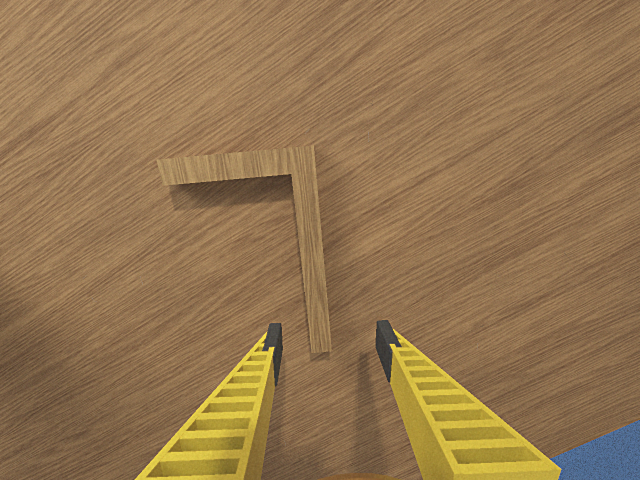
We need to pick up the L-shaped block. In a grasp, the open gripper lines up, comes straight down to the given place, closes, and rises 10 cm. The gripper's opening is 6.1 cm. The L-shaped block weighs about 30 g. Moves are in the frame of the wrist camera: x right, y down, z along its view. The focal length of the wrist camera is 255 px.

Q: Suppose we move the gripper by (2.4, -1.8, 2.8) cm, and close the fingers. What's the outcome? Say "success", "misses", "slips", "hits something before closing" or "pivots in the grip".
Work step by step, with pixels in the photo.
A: Open fingertips: (320, 298) and (399, 296)
Their height above the table: 0.8 cm
Way in: a finger hits the L-shaped block at (319, 312).
Answer: hits something before closing

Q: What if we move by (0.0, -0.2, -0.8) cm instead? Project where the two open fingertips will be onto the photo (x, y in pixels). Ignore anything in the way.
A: (280, 338) and (378, 336)

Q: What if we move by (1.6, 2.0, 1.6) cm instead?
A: (308, 355) and (393, 353)

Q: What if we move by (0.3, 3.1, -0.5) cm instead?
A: (286, 388) and (382, 385)

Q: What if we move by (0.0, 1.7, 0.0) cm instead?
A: (282, 361) and (375, 359)

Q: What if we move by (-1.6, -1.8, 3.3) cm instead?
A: (268, 297) and (346, 295)

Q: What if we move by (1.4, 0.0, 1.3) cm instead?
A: (305, 329) and (391, 327)

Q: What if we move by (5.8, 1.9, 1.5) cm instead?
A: (367, 354) and (451, 352)
